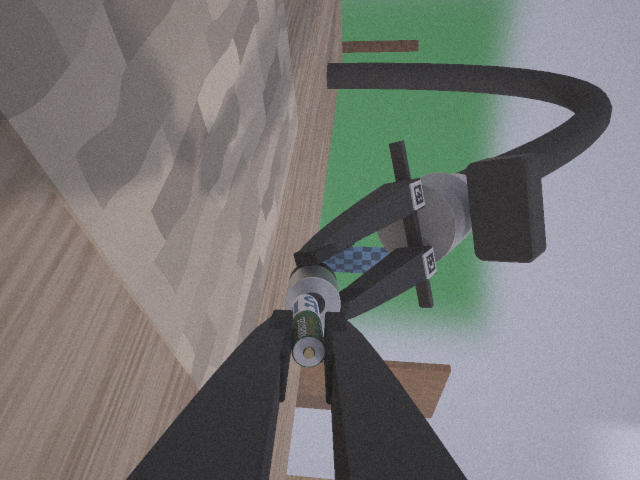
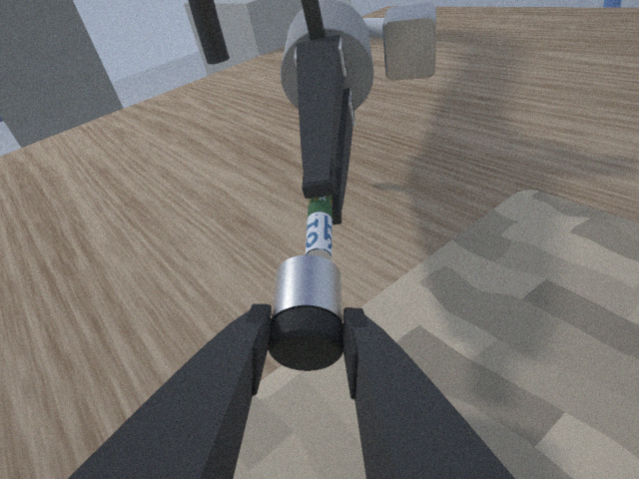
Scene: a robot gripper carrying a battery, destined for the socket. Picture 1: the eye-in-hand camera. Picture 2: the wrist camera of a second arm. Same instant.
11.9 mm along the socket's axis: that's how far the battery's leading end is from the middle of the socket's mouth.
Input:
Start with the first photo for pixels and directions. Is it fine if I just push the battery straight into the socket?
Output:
No. Tilt the battery's rear end 3° left, pivoting on its tip. Shift the battery 3.1 mm right and 3.0 mm farther from the camera. Then push it straight in.
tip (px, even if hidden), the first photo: [304, 306]
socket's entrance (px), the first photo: [312, 304]
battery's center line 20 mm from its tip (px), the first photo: [306, 324]
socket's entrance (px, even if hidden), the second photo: [308, 276]
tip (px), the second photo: [318, 257]
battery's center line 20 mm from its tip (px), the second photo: [319, 221]
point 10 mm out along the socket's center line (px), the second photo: [309, 256]
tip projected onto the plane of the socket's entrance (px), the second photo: [318, 280]
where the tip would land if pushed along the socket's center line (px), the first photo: [305, 297]
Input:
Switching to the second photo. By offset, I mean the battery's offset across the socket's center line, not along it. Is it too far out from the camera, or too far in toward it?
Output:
Too far out from the camera, 2.3 mm.
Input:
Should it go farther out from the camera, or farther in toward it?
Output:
Farther in toward the camera, 2.3 mm.
